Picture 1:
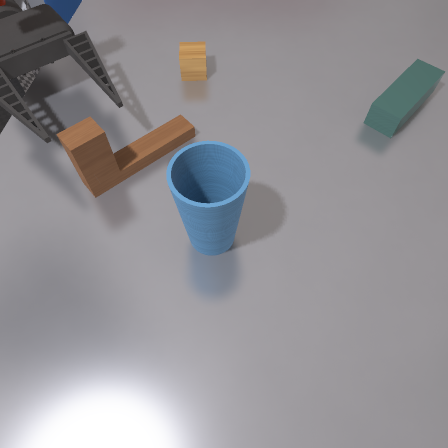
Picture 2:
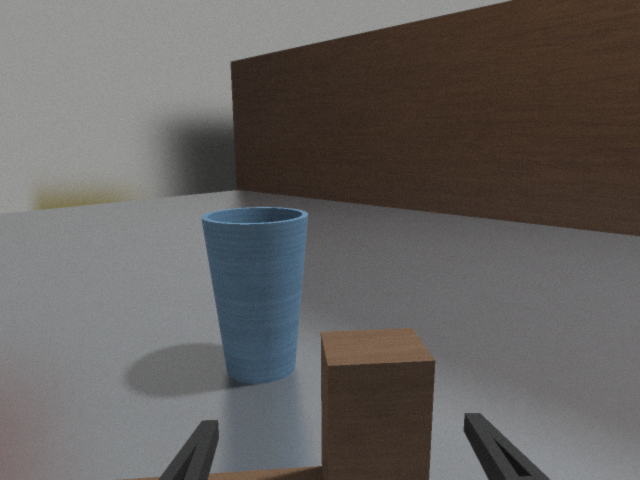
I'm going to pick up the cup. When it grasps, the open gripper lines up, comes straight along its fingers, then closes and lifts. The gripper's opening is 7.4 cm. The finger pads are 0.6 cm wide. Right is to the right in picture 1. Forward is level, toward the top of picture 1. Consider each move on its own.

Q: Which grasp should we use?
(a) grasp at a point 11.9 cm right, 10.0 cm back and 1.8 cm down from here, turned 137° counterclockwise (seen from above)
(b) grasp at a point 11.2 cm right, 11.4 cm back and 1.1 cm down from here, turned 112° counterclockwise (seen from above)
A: (a)

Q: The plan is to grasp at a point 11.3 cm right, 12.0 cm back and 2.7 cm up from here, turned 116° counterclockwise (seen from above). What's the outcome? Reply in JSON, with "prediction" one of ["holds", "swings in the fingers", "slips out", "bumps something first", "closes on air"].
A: {"prediction": "slips out"}

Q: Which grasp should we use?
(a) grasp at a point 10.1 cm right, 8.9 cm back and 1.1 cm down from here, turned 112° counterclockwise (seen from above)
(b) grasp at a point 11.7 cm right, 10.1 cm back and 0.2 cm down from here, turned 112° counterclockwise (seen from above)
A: (b)

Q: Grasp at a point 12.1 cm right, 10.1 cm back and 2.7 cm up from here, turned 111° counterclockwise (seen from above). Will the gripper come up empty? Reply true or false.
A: false

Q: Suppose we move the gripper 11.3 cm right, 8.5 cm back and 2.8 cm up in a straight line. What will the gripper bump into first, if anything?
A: The stepped block

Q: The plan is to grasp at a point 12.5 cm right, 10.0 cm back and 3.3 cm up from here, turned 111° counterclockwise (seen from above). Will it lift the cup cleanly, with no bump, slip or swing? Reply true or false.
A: true

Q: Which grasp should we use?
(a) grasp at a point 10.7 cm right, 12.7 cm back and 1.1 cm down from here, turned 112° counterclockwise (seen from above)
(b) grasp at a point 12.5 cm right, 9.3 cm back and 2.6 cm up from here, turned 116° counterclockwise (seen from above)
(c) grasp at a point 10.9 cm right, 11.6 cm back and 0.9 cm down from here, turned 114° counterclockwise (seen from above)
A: (b)

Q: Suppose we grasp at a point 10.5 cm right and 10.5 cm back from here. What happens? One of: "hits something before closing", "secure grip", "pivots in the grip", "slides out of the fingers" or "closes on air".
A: hits something before closing

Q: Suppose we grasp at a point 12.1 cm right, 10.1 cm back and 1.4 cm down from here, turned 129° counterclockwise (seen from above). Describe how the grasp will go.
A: It's held firmly, and lifts cleanly.
